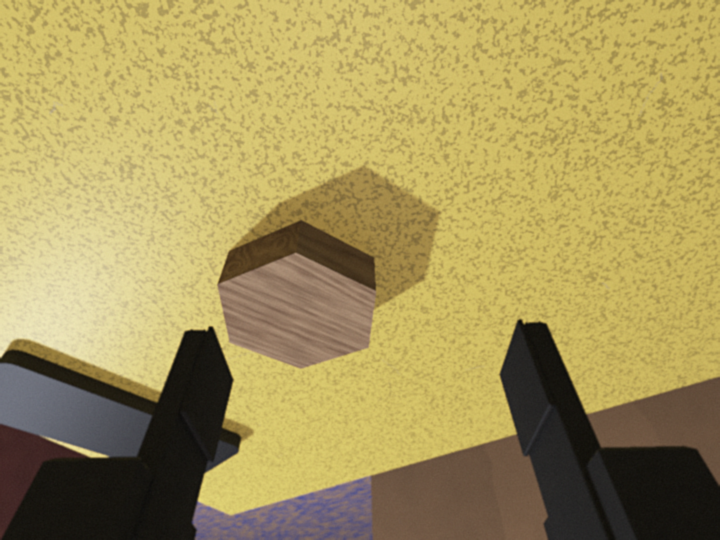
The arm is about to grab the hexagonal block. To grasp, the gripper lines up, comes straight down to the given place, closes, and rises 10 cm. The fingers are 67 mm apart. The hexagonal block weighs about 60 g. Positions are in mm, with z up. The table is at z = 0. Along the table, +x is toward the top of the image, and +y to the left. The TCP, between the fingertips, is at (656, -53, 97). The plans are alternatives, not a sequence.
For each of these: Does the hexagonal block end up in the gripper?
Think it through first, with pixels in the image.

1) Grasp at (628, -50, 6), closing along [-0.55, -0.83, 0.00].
Open fingertips: (286, 186) and (414, 255)
Their height above the table: 6 mm
Way in: clear.
Between the pads: nothing. They close 5 mm to the side of it.
Answer: No

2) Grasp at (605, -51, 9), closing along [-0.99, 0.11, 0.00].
Open fingertips: (350, 313) and (365, 205)
Their height above the table: 9 mm
Way in: a finger hits the hexagonal block at (329, 333).
Answer: No
